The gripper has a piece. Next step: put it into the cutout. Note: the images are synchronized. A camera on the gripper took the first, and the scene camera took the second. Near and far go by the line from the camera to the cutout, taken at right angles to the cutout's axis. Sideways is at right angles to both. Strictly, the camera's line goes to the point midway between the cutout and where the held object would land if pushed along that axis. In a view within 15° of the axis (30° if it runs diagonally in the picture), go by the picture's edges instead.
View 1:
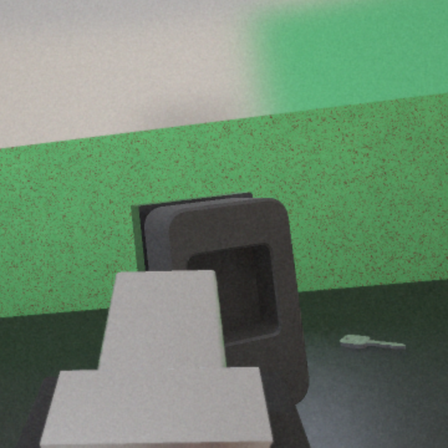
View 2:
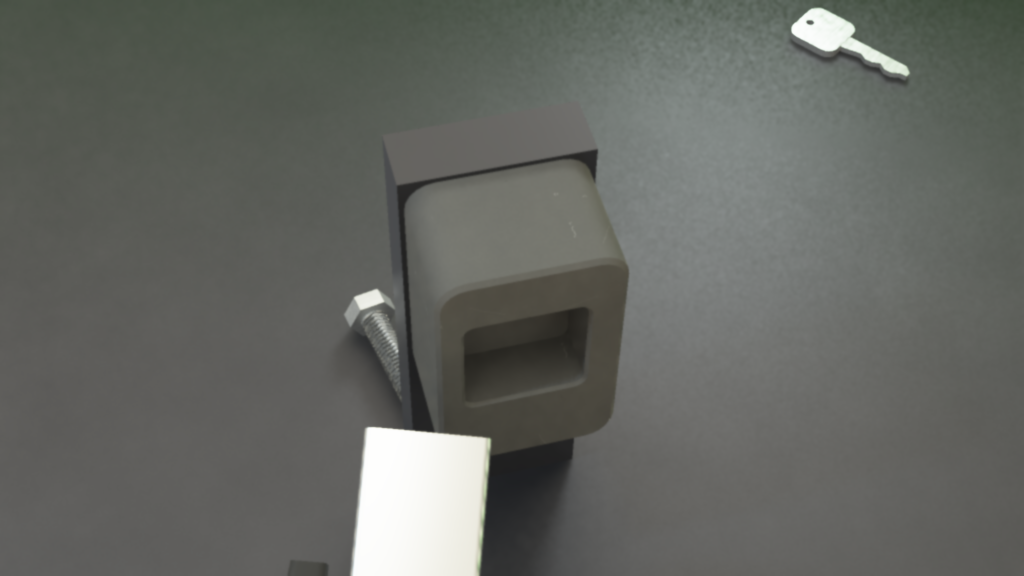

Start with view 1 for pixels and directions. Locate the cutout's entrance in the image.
(235, 295)
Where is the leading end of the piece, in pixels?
(167, 311)
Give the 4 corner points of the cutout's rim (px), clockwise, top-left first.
(187, 256), (270, 244), (280, 332), (197, 350)
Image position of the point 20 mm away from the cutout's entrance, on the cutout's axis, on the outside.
(257, 306)
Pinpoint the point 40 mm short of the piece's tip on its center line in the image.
(163, 423)
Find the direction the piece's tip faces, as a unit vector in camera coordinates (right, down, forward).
[0.01, -0.38, 0.93]
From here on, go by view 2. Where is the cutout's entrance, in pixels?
(526, 358)
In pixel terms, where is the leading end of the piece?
(427, 440)
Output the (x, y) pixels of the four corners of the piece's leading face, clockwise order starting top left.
(364, 427), (491, 438), (485, 453), (367, 442)
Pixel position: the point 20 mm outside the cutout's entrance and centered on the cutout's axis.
(546, 418)
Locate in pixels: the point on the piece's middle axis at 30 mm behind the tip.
(416, 560)
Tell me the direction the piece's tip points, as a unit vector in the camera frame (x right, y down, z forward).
[0.08, -0.97, 0.23]
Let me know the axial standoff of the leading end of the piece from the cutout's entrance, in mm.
22 mm
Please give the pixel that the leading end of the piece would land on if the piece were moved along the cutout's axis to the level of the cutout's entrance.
(409, 372)
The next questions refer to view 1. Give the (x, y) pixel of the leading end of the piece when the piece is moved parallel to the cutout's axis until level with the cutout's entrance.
(152, 298)
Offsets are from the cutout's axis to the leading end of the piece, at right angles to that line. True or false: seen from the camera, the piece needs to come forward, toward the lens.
False
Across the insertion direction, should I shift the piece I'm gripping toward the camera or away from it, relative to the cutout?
I should shift it away from the camera.
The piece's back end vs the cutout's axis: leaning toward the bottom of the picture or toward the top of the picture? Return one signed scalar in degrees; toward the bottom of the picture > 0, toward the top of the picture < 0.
+32
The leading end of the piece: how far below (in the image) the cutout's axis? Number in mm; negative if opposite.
+17
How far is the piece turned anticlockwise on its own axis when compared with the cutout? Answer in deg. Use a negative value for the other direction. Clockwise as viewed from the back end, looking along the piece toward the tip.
-1
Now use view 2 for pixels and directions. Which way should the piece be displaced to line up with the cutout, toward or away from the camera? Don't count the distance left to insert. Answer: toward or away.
away
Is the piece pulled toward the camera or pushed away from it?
pulled
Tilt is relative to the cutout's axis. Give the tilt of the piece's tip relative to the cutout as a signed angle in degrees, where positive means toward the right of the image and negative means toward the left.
+21°
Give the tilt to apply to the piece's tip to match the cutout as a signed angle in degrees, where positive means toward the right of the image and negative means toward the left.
-21°
